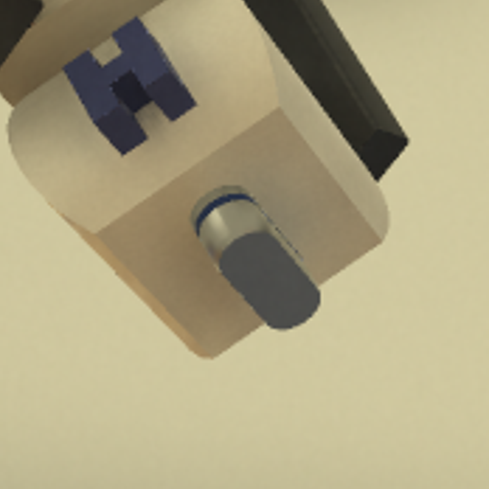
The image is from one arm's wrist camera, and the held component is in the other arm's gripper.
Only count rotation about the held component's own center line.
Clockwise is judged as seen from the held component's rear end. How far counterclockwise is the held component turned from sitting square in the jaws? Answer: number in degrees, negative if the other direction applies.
+25

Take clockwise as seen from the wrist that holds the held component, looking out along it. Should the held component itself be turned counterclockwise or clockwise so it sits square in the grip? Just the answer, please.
Clockwise

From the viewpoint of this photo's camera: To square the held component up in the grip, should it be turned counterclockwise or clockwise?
Counterclockwise

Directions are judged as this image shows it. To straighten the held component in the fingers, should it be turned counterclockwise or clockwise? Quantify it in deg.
25° counterclockwise
